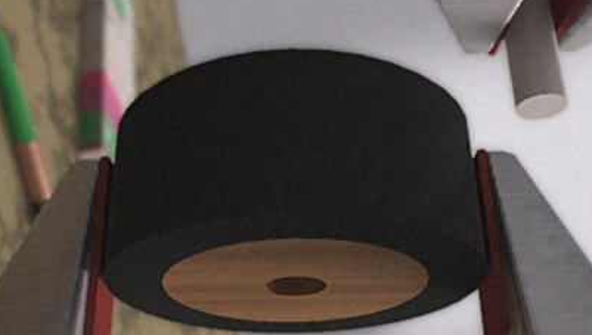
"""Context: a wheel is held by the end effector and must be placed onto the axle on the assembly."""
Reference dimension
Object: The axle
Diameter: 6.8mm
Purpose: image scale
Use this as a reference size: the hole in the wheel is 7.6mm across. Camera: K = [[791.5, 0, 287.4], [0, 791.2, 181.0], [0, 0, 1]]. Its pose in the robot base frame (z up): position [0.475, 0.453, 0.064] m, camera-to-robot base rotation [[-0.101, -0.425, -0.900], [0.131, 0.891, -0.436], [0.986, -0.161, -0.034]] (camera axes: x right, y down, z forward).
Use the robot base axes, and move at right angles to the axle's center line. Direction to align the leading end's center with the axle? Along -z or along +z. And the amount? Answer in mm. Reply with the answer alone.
+z, 32.7 mm
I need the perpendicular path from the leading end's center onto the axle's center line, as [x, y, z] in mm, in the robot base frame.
[-1.3, 3.8, 32.7]
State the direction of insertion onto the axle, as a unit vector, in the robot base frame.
[0.00, -0.99, 0.12]
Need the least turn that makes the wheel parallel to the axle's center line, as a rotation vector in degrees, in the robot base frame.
[0, 0, 0]
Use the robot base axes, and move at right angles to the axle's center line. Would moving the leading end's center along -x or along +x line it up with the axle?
-x
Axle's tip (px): [541, 107]
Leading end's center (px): [292, 144]
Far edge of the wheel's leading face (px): [319, 210]
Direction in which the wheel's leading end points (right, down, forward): [-0.02, -0.90, 0.43]
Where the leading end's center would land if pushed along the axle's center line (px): [292, 118]
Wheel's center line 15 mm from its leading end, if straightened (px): [294, 251]
